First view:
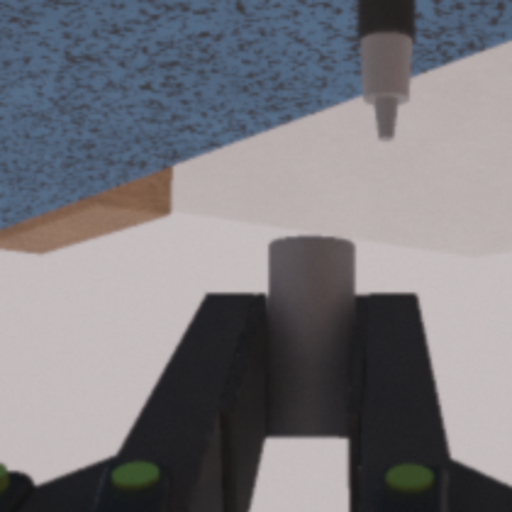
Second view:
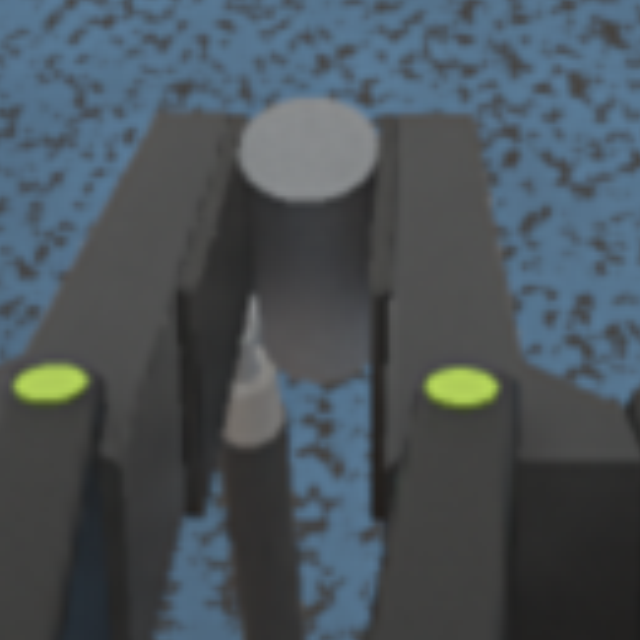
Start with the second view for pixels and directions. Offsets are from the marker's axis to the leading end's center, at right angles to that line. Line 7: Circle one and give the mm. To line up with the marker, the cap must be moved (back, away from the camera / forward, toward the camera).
Back, away from the camera, 16 mm

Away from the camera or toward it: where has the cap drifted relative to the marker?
Toward it

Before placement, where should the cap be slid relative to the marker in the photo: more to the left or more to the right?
It should be slid more to the left.
